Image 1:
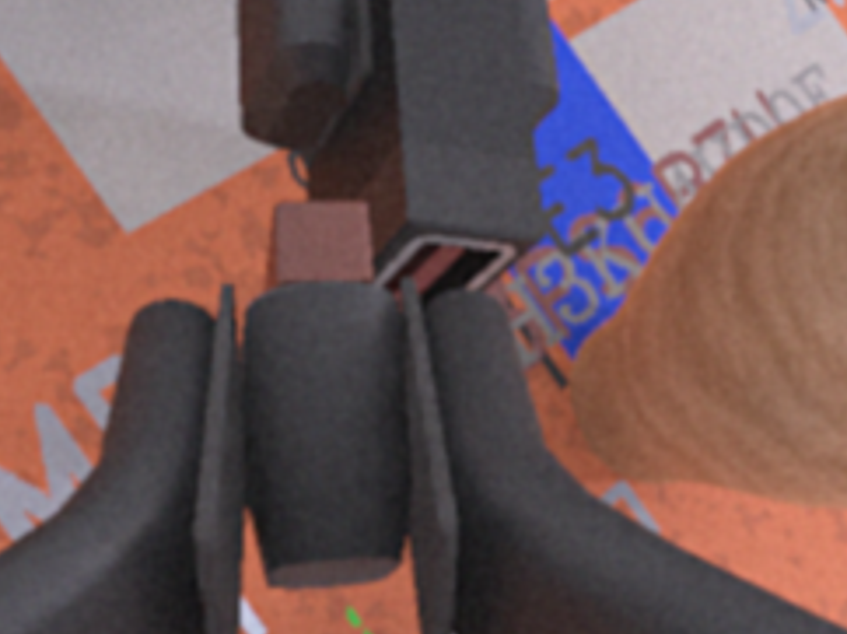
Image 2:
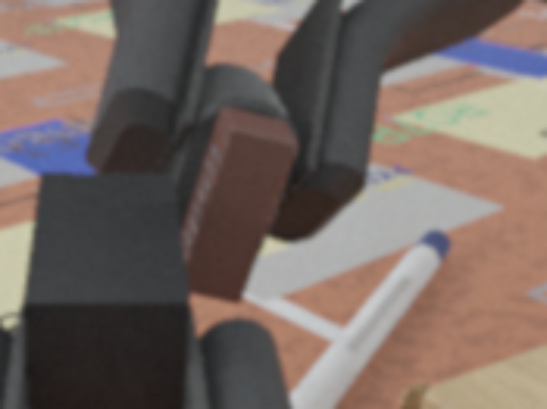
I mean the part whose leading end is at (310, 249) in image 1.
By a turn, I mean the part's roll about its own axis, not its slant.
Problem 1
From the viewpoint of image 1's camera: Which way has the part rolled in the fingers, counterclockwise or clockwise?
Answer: clockwise

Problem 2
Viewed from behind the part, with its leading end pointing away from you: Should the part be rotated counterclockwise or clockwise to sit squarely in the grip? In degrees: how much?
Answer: counterclockwise, 6°
